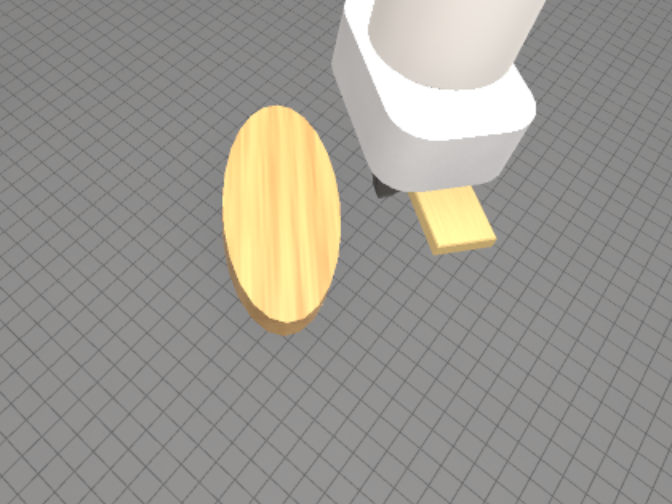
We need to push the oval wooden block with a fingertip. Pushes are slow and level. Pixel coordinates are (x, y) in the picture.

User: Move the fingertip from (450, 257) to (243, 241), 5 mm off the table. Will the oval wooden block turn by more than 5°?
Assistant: Yes.
